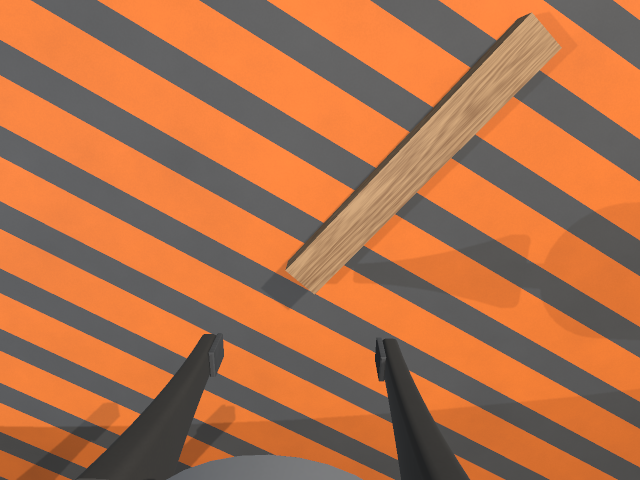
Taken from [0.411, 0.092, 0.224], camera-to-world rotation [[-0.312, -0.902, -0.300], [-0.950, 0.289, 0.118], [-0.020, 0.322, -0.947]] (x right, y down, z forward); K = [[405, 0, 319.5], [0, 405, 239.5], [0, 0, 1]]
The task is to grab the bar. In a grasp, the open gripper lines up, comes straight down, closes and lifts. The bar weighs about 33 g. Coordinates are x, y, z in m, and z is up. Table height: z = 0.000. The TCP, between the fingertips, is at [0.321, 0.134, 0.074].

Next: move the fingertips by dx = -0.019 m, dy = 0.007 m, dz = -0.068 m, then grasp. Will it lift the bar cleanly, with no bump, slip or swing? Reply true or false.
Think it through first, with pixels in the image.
Open fingertips: [252, 310] and [360, 312]
Their height above the table: 0.007 m
Way in: clear.
Between the pads: nothing. They close 0.009 m to the side of it.
Answer: false

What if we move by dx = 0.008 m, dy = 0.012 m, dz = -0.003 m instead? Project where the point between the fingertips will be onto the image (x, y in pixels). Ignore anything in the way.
[268, 333]
